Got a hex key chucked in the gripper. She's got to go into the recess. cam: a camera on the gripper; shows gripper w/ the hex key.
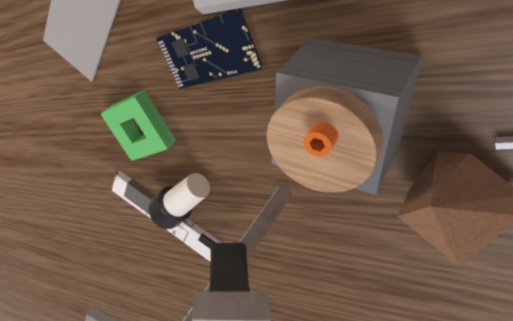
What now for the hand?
It's lined up and straight, so push it straight in.
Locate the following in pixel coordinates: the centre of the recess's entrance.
(317, 144)
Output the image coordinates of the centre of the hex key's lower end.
(284, 190)
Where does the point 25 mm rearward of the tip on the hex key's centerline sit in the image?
(251, 238)
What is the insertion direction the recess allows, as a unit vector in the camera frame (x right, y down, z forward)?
[0.55, -0.56, 0.62]
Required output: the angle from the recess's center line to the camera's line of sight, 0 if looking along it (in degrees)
39°
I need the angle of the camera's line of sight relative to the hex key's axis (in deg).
45°
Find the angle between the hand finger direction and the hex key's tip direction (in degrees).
29°
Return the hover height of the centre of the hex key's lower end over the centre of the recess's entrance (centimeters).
3.00 cm
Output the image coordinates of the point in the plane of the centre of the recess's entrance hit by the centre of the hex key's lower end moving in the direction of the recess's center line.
(317, 144)
